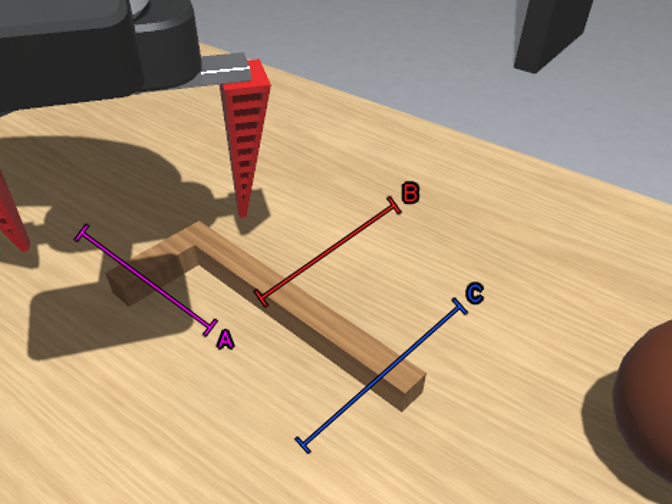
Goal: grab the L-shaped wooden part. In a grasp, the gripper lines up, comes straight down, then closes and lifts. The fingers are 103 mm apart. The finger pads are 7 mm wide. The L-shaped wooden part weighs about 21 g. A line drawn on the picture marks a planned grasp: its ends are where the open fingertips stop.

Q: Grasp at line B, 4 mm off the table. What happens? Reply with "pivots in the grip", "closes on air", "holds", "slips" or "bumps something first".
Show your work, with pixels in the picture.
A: Open fingertips: [260, 298] and [394, 205]
Way in: a finger hits the L-shaped wooden part at [264, 287].
Answer: bumps something first
